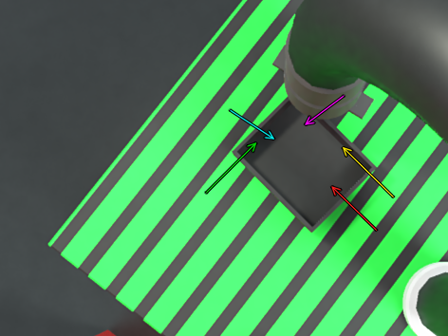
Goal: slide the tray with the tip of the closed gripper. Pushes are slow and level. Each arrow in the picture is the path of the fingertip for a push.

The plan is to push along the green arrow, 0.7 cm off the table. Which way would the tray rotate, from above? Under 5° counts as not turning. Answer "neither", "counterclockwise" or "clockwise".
clockwise
